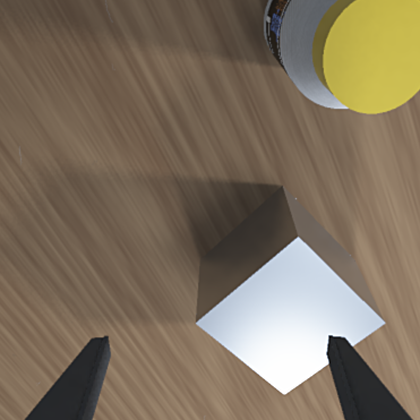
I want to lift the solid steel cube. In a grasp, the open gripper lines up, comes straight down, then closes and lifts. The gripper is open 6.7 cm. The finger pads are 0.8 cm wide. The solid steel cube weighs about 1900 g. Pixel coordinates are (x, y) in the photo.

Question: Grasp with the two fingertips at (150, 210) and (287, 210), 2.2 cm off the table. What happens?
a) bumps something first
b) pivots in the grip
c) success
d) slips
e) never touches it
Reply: a
